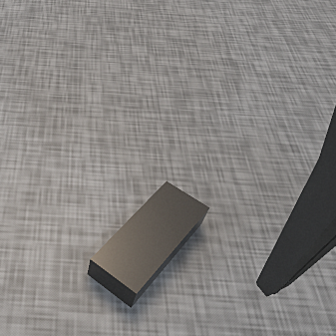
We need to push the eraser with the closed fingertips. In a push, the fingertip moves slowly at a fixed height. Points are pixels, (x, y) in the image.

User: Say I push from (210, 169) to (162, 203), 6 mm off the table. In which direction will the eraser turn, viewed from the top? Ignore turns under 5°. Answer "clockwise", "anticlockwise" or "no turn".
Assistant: anticlockwise
